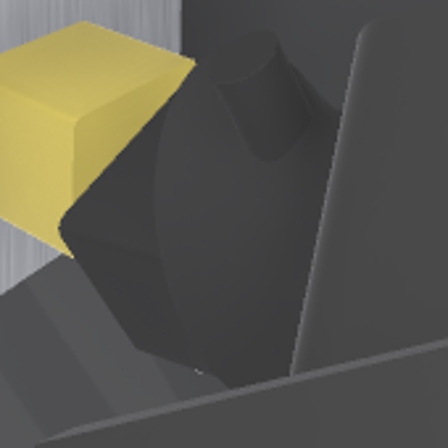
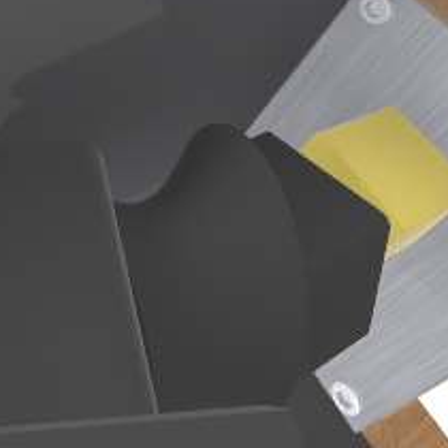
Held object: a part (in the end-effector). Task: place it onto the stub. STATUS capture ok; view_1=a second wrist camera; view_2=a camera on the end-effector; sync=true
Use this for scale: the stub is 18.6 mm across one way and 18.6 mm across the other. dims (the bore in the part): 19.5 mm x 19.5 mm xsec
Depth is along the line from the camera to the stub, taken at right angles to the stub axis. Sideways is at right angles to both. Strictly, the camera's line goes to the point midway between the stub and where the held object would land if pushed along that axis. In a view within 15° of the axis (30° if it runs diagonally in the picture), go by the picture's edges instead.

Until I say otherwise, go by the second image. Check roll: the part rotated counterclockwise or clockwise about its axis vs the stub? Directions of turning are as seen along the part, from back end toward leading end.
counterclockwise

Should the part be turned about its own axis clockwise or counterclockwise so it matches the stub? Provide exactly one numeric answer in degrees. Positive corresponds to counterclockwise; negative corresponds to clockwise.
-22

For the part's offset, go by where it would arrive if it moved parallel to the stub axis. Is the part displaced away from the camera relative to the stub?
No

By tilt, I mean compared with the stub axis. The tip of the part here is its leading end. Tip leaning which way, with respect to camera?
Toward the camera.

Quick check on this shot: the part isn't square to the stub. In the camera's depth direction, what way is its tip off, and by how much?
Toward the camera, 10°

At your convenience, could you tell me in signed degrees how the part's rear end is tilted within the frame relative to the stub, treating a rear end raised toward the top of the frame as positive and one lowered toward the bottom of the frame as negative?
-2°

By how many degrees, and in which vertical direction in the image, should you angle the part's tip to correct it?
2° down
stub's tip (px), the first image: [138, 152]
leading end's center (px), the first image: [170, 202]
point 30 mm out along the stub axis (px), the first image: [316, 232]
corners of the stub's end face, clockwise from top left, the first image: [73, 120], [196, 56], [192, 179], [71, 263]
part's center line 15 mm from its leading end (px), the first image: [259, 223]
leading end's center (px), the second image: [314, 227]
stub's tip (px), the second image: [327, 209]
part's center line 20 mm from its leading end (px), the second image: [216, 281]
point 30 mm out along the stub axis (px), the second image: [201, 269]
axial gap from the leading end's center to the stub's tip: 8.4 mm
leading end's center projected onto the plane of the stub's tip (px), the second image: [345, 211]
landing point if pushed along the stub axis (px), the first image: [124, 180]
